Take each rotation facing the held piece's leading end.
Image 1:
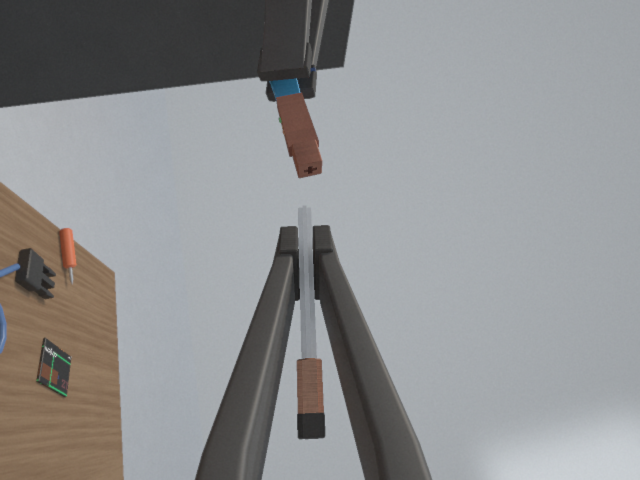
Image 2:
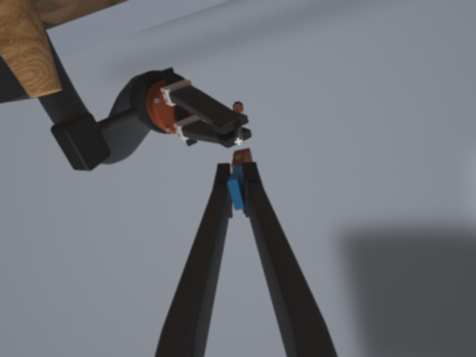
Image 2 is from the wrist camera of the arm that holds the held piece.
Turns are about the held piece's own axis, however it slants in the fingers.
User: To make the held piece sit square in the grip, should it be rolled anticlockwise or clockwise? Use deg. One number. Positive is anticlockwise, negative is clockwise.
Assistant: 11
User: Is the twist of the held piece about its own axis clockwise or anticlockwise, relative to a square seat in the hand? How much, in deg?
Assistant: 11° clockwise
